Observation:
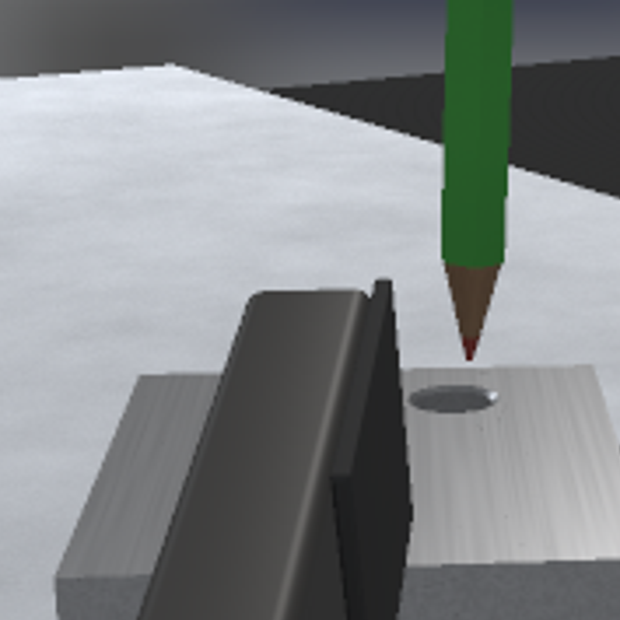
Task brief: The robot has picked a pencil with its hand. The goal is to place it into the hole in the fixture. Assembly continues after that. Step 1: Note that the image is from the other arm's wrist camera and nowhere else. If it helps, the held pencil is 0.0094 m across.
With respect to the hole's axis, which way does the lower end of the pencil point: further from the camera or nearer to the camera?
further
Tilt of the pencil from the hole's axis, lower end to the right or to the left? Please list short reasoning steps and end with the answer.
Lower end at [469, 359]
30 mm back along its center line: [475, 142]
If it were straight, that would be at [466, 139]
The difference has a component of 8.9 px to the right
At about 7.74 px/mm, that's 8.9 / 7.74 = 1.1 mm
Its top leans asin(1.1 / 30) = 2° that way, so its lower end points to the left
Final answer: left
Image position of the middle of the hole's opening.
[453, 398]
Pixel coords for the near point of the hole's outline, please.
[453, 411]
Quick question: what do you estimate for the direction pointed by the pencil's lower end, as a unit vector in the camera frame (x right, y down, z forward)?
[-0.06, 0.93, 0.35]
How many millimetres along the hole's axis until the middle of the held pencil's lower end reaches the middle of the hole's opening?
5.8 mm
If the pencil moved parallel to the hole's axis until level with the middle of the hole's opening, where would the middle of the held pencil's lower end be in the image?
[470, 400]
